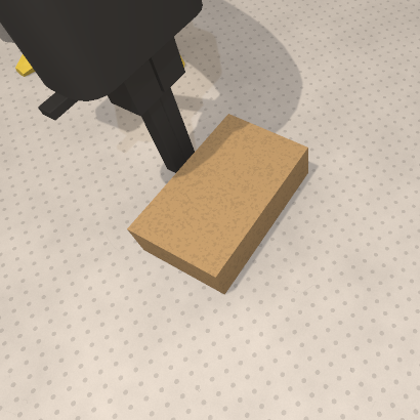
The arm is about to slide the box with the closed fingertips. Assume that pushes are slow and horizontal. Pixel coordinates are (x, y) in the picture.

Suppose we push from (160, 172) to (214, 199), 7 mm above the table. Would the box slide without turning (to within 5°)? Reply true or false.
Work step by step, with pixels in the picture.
In the picture, it goes mostly right.
The center of mass is at (226, 198). Projected to the push's height, it's at (228, 204).
The push's line passes through the center of mass.
Pushing right, through the center of mass, slides it with almost no turn.
Answer: true
